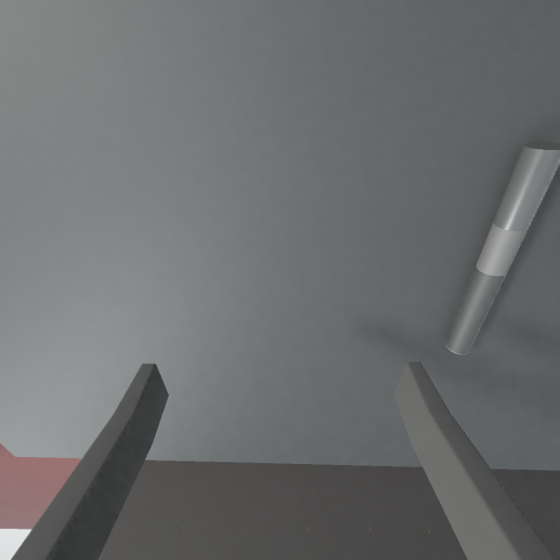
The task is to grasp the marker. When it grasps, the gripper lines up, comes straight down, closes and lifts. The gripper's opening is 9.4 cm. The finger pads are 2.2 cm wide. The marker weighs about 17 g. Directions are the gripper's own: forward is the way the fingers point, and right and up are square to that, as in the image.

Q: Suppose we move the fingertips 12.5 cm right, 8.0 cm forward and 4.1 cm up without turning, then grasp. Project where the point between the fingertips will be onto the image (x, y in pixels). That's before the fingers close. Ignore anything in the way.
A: (514, 200)

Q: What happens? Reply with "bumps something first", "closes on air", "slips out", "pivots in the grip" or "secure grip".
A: secure grip
